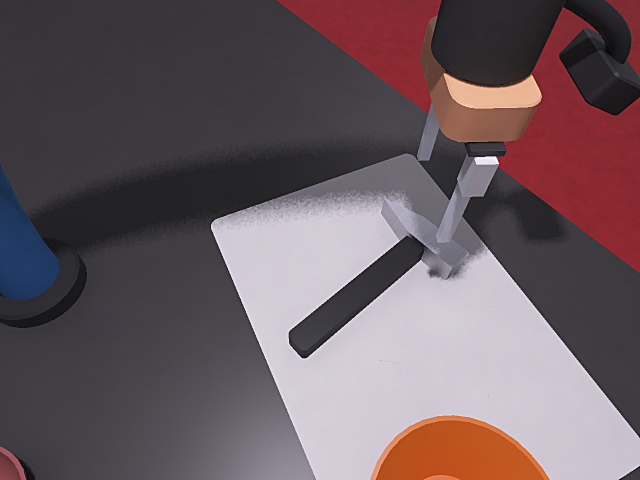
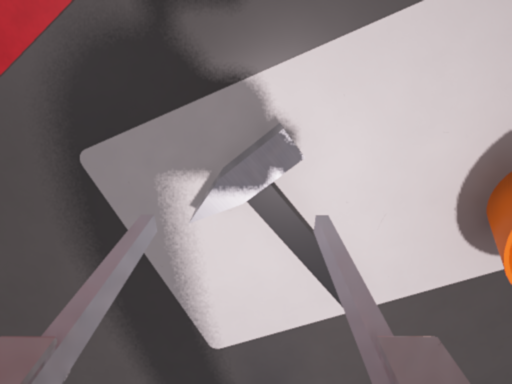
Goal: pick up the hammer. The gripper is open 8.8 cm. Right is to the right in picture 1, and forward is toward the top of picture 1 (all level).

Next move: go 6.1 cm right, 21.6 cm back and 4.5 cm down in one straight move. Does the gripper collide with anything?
Yes
